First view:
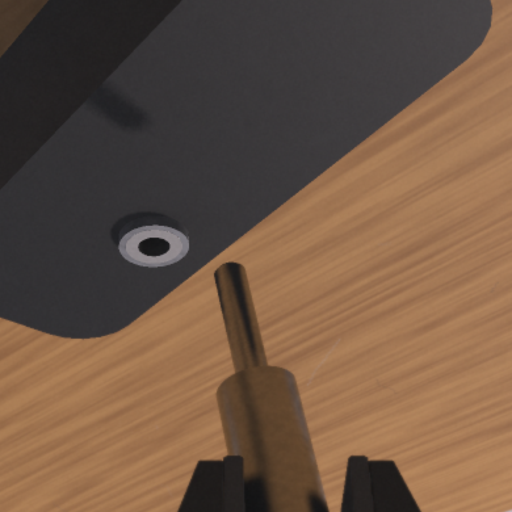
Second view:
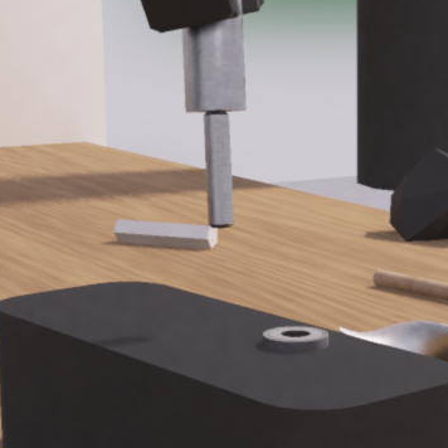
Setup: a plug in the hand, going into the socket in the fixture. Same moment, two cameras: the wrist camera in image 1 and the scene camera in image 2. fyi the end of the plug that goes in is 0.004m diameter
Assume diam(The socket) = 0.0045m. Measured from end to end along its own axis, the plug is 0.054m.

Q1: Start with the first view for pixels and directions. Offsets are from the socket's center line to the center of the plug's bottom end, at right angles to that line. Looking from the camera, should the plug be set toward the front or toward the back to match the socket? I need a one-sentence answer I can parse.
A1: It should be set toward the back.
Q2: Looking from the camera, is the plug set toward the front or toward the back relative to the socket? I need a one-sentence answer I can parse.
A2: It is set toward the front.
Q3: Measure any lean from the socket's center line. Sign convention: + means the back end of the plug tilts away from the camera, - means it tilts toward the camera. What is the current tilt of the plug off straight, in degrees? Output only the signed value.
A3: -3
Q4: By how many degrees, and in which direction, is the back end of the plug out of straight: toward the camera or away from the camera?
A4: 3°, toward the camera
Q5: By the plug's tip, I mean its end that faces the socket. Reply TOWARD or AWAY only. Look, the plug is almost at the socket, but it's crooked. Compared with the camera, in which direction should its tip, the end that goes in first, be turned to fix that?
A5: TOWARD
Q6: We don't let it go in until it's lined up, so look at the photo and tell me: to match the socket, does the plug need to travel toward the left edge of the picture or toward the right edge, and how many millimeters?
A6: Toward the left edge, 9.7 mm
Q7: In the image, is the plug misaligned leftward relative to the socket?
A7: No
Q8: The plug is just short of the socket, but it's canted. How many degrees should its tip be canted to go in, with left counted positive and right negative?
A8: -7°
